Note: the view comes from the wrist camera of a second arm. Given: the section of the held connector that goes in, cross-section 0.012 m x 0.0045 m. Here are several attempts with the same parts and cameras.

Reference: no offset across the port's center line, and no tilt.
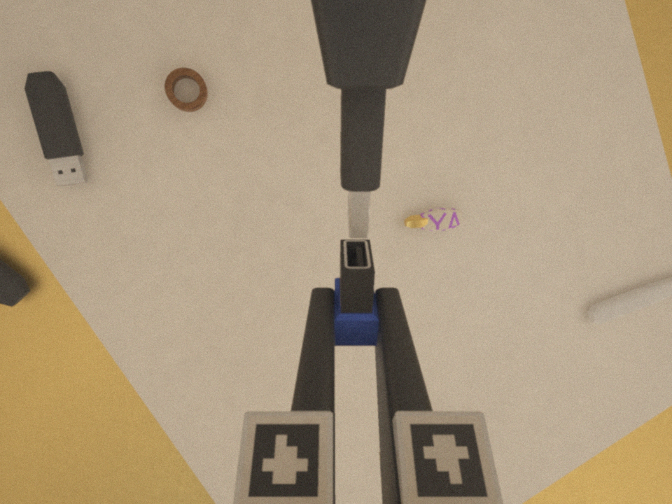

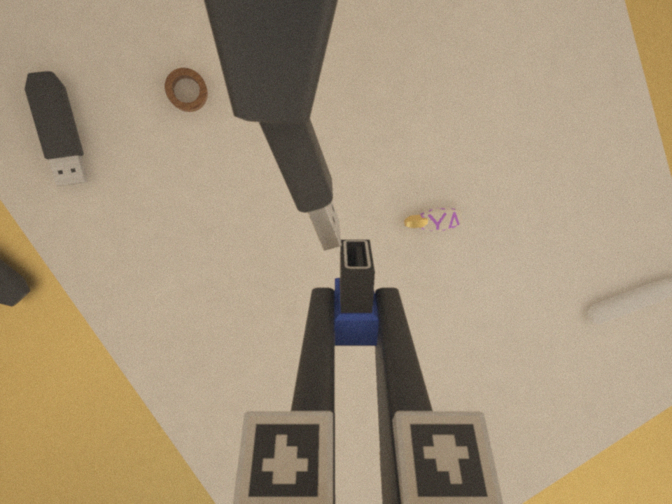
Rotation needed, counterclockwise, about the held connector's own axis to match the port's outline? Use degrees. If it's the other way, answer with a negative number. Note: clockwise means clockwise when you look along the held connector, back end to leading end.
-0.8
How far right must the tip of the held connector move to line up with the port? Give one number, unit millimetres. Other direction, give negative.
6.3
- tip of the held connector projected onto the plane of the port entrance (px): x=331, y=249
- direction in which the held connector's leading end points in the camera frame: [0.31, 0.75, 0.58]

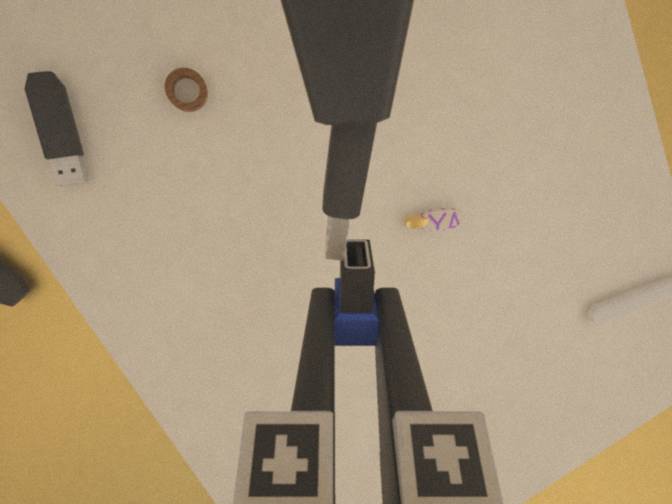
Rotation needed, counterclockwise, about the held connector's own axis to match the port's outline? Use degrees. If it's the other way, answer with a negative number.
0.0
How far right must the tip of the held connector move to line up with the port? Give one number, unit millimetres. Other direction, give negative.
5.7
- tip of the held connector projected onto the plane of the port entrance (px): x=334, y=254
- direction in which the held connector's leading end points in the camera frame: [-0.13, 0.81, 0.57]

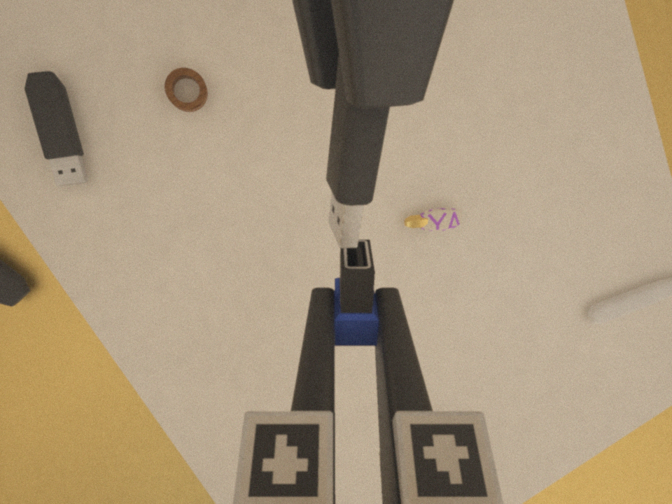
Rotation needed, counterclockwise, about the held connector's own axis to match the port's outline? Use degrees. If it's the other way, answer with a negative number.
-13.5
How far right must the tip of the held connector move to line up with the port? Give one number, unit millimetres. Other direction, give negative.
3.7
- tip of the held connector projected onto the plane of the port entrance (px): x=341, y=252
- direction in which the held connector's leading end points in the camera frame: [-0.11, 0.81, 0.58]

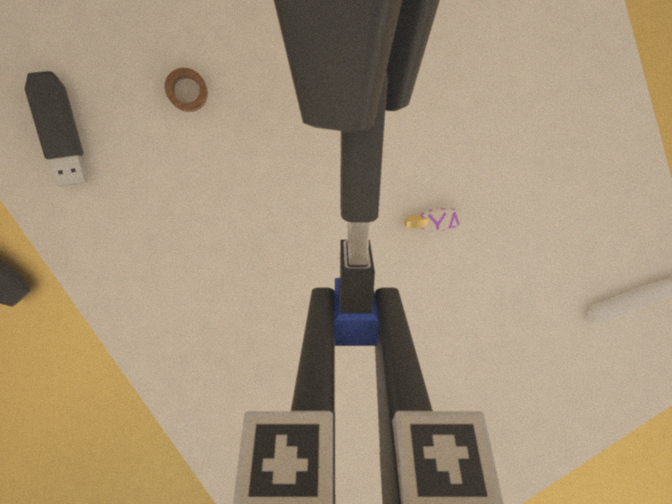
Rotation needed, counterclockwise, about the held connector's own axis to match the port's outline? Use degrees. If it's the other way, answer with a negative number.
0.0
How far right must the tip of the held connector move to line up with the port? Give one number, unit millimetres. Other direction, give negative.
-0.1
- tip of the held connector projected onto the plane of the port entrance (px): x=356, y=253
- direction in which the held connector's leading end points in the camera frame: [0.00, 0.85, 0.53]

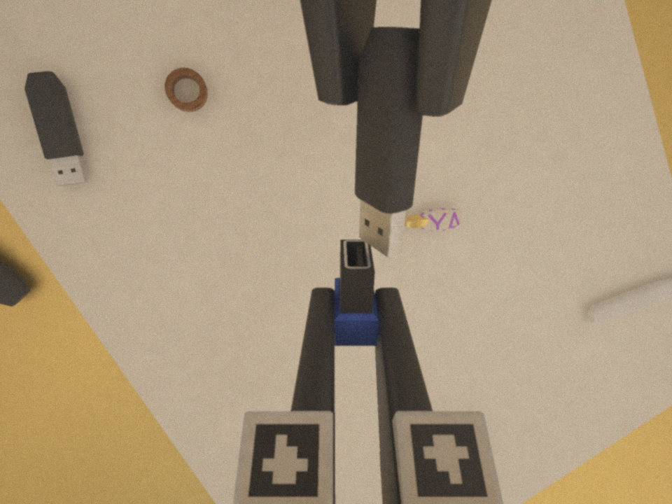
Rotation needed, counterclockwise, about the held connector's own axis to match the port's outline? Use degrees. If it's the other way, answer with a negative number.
-32.2
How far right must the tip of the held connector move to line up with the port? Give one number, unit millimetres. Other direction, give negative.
-5.6
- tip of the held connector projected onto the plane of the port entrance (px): x=378, y=253
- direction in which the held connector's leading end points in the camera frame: [0.00, 0.85, 0.53]

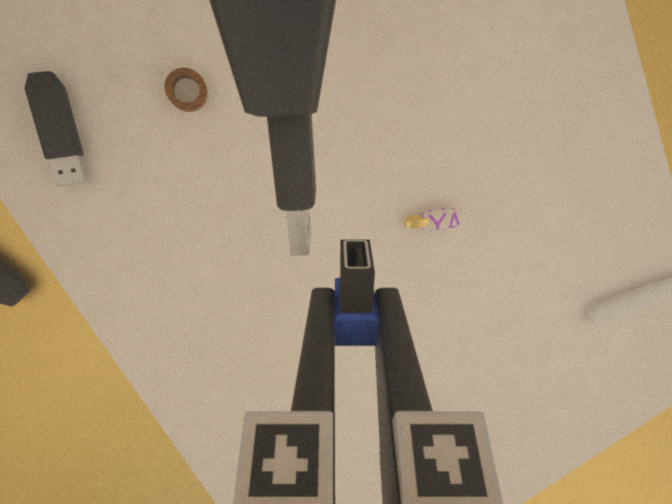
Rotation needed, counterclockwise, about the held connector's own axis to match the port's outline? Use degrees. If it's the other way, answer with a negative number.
0.0
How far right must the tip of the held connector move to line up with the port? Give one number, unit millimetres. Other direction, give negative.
13.8
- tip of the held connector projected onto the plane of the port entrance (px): x=301, y=253
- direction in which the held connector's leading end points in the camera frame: [0.04, 0.87, 0.50]

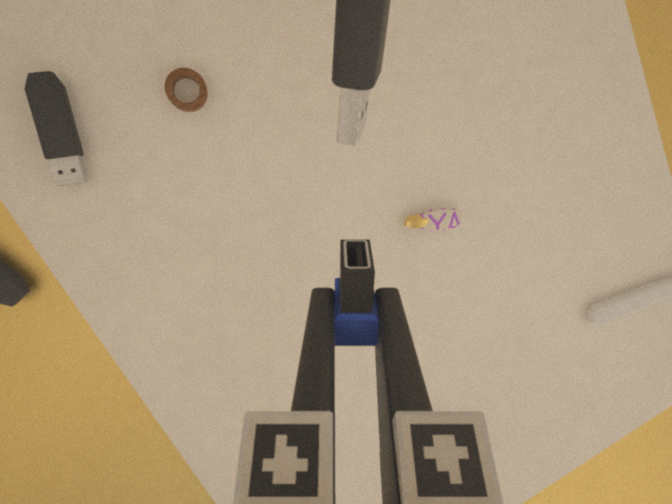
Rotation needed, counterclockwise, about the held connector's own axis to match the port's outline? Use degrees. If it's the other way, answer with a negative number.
12.8
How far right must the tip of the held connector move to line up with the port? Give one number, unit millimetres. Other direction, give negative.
2.0
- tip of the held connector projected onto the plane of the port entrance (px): x=349, y=245
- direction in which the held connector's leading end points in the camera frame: [-0.06, 0.75, 0.66]
